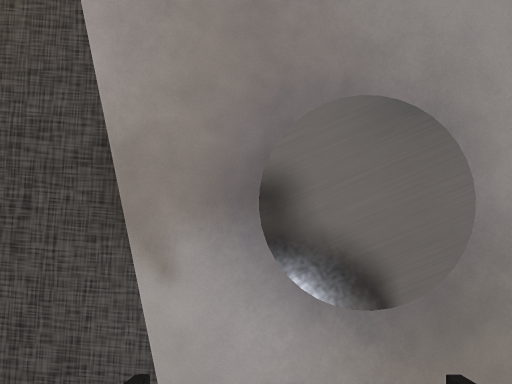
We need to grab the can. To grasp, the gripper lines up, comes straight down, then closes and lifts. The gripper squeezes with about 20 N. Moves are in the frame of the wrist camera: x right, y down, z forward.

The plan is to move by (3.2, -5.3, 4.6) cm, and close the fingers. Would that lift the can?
Yes.

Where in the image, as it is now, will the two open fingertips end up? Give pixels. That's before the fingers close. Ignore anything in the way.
(250, 208) and (470, 207)

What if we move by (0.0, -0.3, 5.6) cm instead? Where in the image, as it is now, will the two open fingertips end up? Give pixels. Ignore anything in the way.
(181, 318) and (389, 317)

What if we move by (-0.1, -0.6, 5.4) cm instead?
(178, 313) and (387, 313)

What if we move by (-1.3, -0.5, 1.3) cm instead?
(122, 350) and (390, 350)
